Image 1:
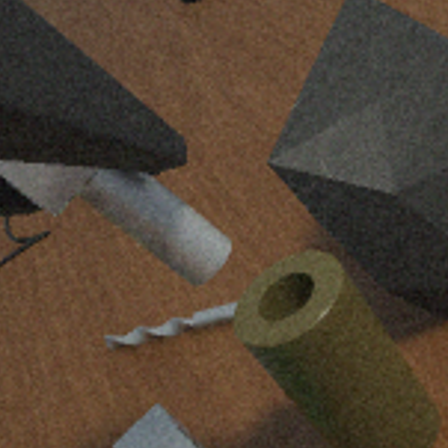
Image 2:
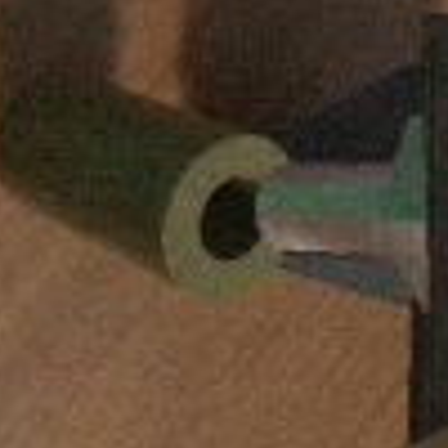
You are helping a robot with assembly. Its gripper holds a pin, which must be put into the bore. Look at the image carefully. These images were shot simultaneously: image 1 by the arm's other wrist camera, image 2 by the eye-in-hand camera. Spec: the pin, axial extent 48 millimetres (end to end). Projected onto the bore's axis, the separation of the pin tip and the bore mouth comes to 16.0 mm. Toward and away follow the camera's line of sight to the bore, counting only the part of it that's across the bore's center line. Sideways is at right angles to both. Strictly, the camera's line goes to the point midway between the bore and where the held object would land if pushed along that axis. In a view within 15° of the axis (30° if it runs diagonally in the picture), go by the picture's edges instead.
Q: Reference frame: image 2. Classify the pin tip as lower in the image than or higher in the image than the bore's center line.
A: Higher

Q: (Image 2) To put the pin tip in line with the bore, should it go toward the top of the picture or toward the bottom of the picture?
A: Down

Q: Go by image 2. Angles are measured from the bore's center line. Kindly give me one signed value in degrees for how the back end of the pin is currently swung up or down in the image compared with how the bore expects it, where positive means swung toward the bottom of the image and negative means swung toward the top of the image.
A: -12°

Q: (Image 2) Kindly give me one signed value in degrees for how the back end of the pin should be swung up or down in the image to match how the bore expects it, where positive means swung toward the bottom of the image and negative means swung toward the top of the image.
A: +12°

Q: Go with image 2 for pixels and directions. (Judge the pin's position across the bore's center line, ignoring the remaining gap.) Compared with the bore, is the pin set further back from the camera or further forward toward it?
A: Further forward

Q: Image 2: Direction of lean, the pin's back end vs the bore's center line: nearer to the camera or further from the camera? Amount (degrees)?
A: 8° nearer
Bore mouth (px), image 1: (285,296)
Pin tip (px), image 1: (211,262)
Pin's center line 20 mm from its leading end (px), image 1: (133,201)
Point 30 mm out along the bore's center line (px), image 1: (205,192)
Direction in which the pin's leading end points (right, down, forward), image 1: [0.68, 0.54, 0.50]
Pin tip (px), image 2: (289,206)
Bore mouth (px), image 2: (234,219)
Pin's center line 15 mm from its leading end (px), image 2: (362,208)
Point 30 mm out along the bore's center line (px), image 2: (377,278)
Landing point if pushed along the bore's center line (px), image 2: (217,178)
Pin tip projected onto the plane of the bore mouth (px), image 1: (253,314)

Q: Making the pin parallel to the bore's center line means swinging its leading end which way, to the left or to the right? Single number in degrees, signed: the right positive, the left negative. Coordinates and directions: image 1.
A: -12
